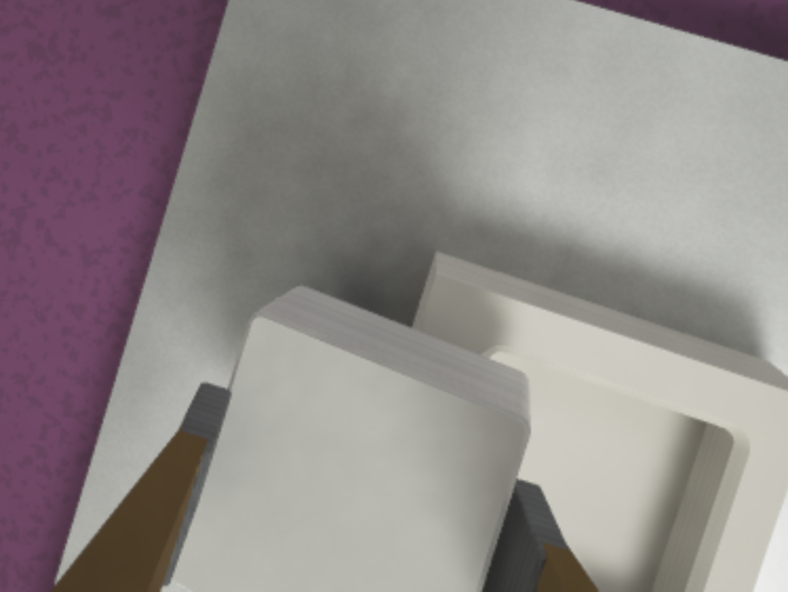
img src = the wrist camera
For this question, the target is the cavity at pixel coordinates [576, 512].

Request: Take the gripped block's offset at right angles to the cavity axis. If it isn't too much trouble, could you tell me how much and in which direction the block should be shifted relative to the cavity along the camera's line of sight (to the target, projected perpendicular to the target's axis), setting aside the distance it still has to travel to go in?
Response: 17.1 mm away from the camera
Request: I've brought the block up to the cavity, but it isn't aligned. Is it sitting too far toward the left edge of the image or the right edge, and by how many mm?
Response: The left edge, 35.7 mm
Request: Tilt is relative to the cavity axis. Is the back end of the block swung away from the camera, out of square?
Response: No
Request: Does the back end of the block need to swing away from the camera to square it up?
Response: Yes
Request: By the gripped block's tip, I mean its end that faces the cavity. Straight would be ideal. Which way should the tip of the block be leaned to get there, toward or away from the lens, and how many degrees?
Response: Toward the lens, 5.7°
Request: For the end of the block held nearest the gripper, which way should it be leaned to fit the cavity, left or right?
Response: right
